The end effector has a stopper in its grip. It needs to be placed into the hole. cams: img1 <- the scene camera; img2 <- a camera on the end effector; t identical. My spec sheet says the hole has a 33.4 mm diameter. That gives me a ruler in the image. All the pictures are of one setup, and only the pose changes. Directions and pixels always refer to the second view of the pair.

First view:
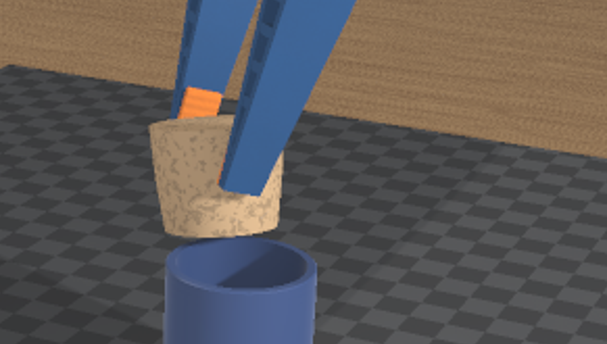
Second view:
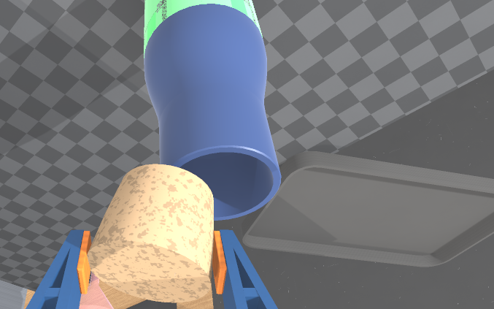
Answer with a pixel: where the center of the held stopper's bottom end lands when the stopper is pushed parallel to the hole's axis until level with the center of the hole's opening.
(166, 187)
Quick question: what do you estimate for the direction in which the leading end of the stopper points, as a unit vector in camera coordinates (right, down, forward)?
[0.21, -0.78, 0.59]
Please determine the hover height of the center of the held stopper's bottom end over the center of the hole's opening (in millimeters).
3

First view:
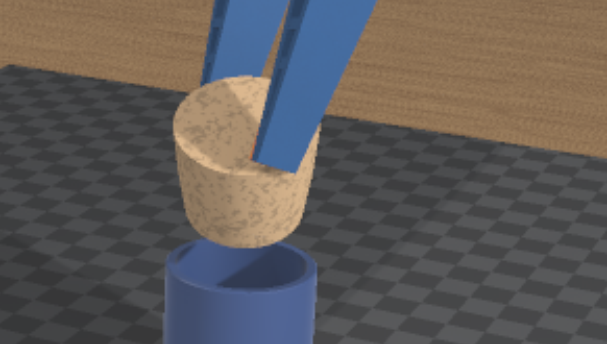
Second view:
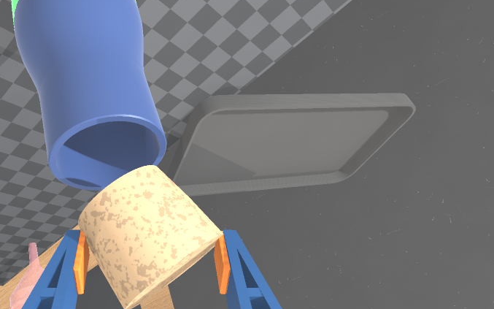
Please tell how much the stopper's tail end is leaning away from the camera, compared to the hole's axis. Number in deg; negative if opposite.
12
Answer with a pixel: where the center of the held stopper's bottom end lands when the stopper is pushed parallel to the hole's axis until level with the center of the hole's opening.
(110, 157)
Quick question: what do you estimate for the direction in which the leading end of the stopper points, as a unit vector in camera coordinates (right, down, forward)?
[-0.59, -0.75, 0.28]
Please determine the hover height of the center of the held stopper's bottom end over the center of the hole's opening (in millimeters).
16

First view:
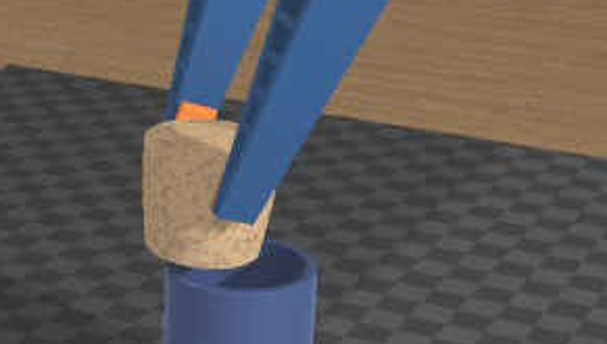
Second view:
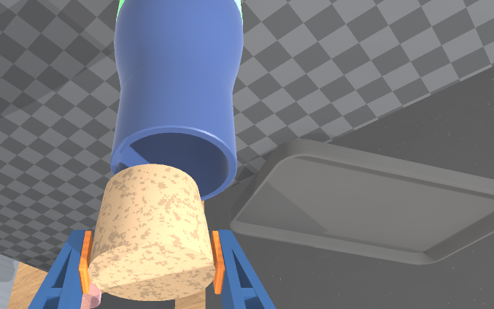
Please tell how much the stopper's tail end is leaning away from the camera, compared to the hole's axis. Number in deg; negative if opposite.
-3
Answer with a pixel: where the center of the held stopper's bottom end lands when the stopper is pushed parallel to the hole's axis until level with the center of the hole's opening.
(152, 185)
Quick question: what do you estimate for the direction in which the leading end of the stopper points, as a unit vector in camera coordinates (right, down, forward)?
[0.00, -0.78, 0.62]
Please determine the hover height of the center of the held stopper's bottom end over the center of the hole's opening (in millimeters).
4

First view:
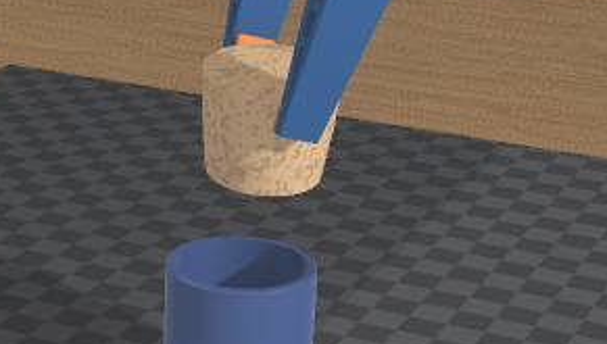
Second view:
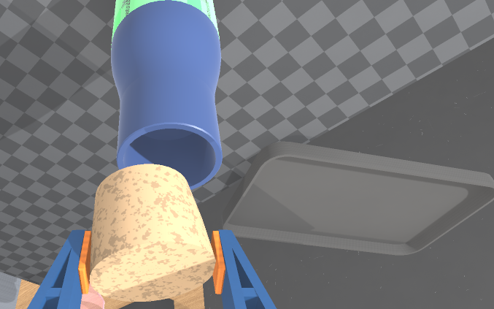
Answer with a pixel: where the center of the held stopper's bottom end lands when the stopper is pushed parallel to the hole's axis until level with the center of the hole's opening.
(143, 146)
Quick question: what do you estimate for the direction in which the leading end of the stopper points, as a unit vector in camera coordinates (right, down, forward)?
[-0.13, -0.78, 0.62]
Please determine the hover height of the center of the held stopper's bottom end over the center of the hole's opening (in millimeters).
21
